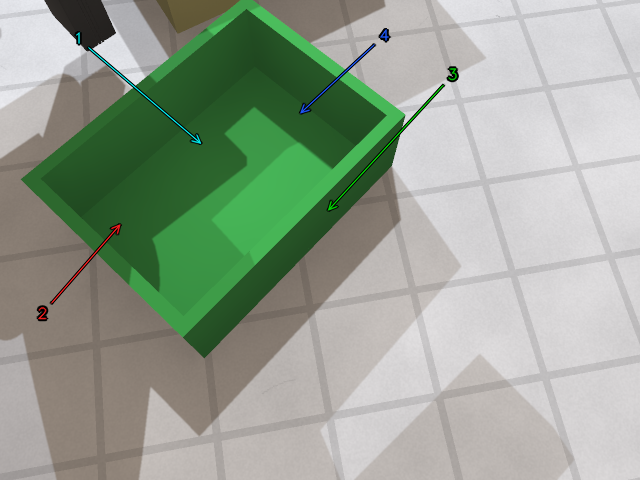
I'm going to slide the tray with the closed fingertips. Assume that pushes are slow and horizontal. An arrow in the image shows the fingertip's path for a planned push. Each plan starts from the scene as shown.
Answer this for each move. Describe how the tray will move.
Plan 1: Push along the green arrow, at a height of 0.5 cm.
It slides, and turns clockwise by about 20° (seen from above).
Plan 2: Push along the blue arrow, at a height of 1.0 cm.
It slides along with almost no turn.
